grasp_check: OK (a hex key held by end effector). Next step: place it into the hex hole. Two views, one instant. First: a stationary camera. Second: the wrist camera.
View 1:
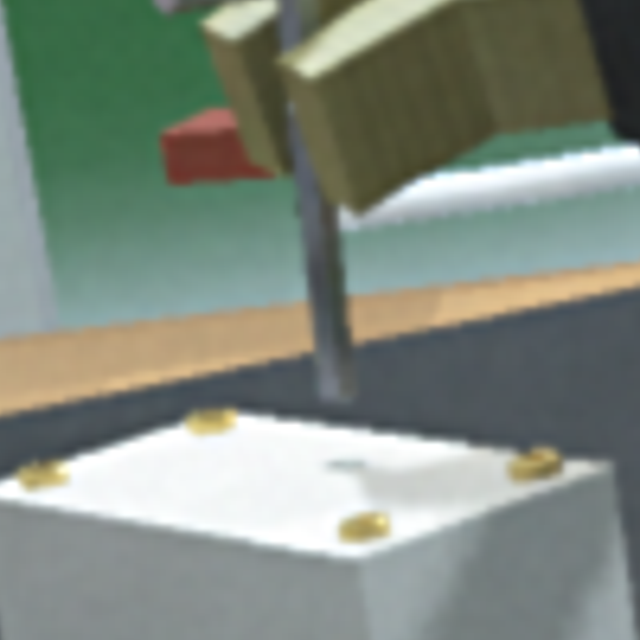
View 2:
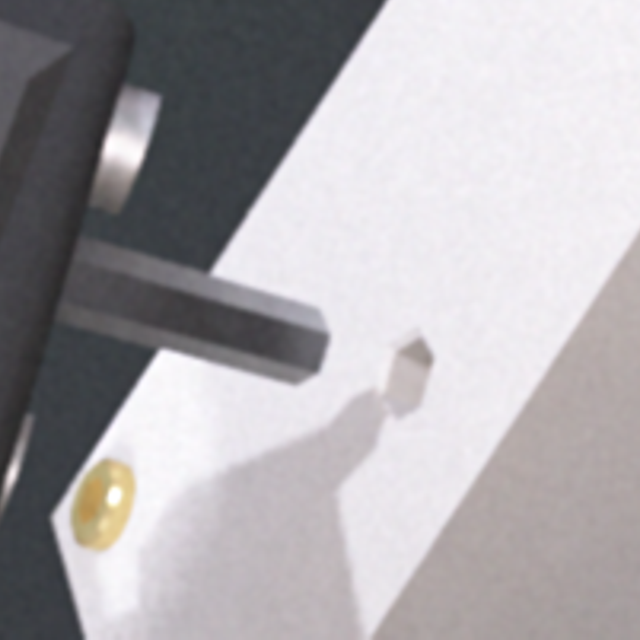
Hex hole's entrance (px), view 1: (344, 463)
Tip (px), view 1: (338, 396)
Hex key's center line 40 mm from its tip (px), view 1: (296, 6)
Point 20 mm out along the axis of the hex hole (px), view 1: (313, 274)
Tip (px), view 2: (311, 347)
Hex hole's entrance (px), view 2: (403, 376)
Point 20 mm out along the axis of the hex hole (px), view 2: (123, 272)
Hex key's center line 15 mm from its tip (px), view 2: (88, 283)
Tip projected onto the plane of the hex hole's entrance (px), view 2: (406, 382)
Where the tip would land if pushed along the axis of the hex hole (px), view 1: (348, 462)
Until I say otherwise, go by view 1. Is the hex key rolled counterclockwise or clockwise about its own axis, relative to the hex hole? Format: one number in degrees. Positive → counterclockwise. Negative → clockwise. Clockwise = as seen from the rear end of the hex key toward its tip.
-4
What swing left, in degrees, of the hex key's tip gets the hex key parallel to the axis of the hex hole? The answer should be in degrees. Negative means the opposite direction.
-3
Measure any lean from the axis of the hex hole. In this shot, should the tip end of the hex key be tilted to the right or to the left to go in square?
It should be tilted to the right.
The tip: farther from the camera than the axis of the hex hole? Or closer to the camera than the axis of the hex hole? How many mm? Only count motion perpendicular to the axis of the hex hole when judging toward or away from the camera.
0 mm
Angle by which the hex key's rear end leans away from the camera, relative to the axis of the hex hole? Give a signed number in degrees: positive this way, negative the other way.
-1
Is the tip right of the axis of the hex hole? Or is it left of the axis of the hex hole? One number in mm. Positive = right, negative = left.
0
